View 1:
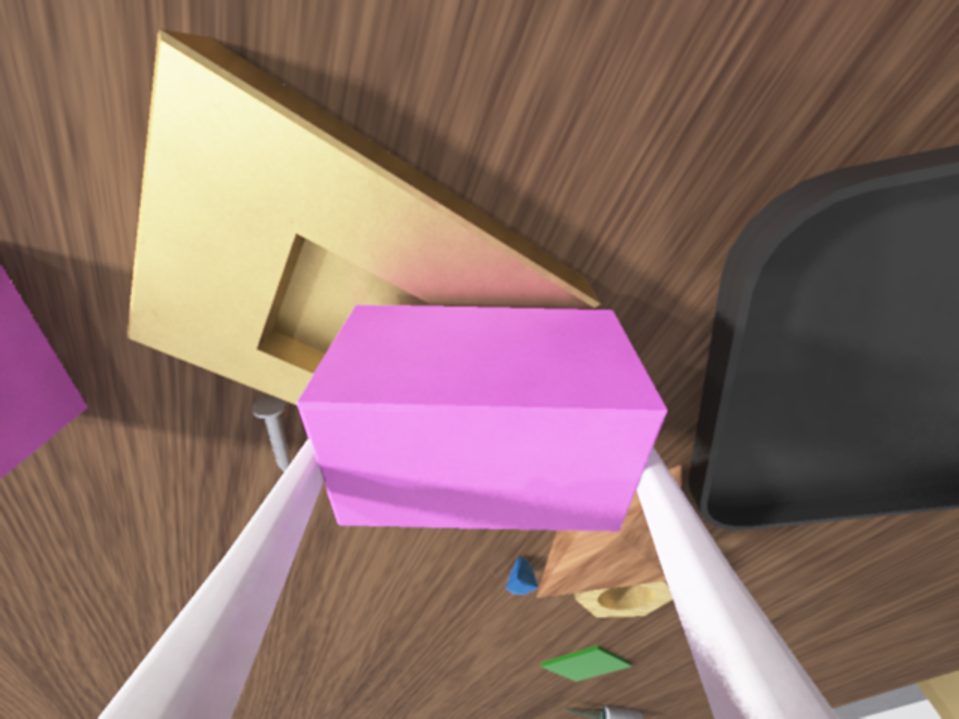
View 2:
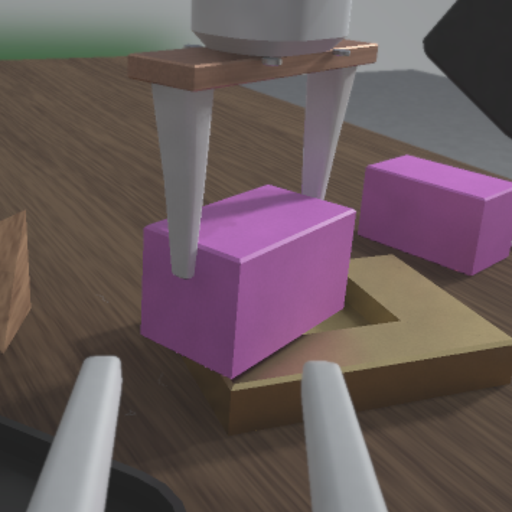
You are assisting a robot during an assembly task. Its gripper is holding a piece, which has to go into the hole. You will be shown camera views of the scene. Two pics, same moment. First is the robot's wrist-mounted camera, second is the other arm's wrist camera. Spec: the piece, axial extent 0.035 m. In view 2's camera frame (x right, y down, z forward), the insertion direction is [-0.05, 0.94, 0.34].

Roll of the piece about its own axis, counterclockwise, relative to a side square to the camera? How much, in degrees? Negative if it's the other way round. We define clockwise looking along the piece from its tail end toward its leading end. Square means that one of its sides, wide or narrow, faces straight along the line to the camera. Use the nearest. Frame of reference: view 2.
-35

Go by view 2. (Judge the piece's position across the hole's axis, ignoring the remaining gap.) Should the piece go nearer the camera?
No

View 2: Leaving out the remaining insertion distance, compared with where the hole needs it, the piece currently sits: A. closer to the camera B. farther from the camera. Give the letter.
A

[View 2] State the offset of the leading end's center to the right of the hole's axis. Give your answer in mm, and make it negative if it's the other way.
-14.3

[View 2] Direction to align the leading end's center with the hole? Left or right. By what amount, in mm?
14.3 mm right

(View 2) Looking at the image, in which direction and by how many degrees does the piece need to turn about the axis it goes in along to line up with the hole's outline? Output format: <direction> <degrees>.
clockwise 31
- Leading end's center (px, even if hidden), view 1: [482, 364]
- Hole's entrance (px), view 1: [392, 352]
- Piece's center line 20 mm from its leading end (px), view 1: [481, 419]
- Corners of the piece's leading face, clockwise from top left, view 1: [361, 306], [606, 311], [583, 413], [379, 408]
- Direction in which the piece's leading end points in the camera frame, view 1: [0.02, -0.57, 0.82]
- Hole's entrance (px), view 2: [292, 307]
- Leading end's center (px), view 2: [247, 323]
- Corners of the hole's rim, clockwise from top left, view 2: [189, 294], [346, 275], [401, 320], [226, 345]
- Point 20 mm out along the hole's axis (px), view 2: [298, 252]
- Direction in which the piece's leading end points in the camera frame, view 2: [-0.06, 0.94, 0.34]
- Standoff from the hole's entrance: 2.5 mm
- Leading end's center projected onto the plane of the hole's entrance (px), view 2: [246, 330]
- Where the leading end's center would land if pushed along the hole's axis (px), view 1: [482, 359]

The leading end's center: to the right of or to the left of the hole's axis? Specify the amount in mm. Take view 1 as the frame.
23.6 mm right
